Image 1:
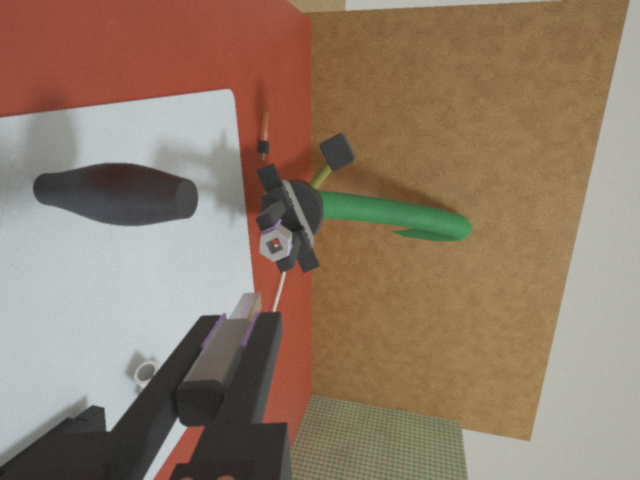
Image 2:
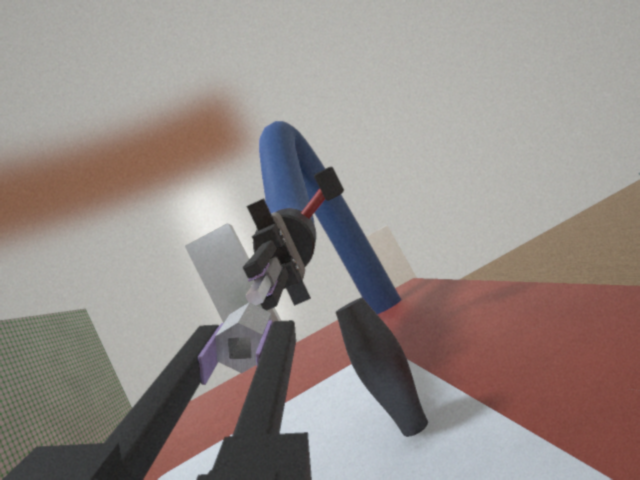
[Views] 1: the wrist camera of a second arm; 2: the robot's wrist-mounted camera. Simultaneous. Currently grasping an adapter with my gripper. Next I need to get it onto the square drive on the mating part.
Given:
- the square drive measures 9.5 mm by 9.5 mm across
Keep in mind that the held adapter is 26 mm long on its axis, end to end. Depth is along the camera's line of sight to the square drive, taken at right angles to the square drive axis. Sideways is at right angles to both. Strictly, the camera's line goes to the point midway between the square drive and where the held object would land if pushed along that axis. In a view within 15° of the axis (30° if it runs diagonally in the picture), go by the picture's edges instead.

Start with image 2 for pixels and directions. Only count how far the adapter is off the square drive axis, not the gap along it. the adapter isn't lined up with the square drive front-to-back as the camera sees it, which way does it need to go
back, away from the camera

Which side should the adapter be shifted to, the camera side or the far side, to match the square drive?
The far side, 15 mm.

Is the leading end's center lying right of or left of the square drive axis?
right

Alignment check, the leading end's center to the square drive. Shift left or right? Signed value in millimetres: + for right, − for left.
-5

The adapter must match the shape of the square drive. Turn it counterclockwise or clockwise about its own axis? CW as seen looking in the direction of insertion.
counterclockwise
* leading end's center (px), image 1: x=274, y=245
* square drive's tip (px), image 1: x=252, y=300
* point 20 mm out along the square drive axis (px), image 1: x=258, y=288
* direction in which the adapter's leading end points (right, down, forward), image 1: [0.00, 0.19, -0.98]
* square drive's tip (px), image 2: x=254, y=298
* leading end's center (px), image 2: x=251, y=324
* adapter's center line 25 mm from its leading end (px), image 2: x=240, y=347
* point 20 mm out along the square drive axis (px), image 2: x=248, y=309
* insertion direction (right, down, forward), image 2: [0.01, -0.17, 0.99]
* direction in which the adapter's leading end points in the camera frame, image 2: [0.01, -0.17, 0.99]
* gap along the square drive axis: 69 mm
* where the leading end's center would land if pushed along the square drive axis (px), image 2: x=271, y=283
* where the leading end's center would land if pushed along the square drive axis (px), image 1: x=258, y=273
